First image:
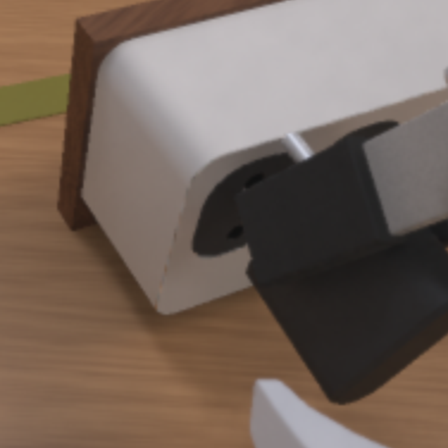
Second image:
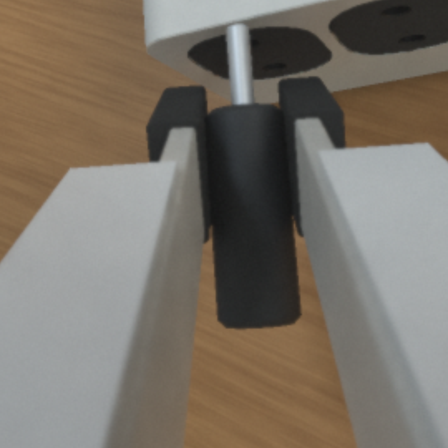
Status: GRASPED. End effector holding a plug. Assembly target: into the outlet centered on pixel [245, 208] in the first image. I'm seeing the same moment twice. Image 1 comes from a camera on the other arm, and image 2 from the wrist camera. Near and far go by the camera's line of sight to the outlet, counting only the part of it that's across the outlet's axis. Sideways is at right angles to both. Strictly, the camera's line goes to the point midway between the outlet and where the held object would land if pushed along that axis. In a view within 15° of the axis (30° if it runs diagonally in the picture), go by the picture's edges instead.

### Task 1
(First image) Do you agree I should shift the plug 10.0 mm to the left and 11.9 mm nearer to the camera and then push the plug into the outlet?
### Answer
Not yet. That move goes the wrong way. Swing the plug's rear end 4° to the right, pivoting on its leading end. Roll it 20° anticlockwise, as seen from its rear end. Move the plug 10.0 mm to the left and 11.9 mm further from the camera. Then guide it straight in.
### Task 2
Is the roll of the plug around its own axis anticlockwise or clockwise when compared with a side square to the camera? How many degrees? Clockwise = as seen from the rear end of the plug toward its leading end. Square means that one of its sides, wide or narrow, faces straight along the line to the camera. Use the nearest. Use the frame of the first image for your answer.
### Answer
32° anticlockwise
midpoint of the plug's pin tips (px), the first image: [265, 166]
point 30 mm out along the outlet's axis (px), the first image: [316, 295]
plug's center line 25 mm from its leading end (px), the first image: [323, 245]
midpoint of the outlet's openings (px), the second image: [261, 56]
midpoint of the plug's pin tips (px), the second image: [238, 40]
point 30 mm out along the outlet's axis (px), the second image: [275, 189]
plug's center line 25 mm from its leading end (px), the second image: [247, 161]
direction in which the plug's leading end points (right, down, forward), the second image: [-0.06, -0.98, 0.21]
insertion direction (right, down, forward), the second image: [-0.08, -0.96, 0.28]
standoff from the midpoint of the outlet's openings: 0.9 mm
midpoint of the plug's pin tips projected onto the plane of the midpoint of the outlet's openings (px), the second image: [237, 35]
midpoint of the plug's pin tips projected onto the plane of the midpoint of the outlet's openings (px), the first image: [262, 164]
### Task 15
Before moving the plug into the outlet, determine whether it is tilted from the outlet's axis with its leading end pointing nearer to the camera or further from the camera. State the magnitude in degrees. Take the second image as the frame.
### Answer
4° nearer
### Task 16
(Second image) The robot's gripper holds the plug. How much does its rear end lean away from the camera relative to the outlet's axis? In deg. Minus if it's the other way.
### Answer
4
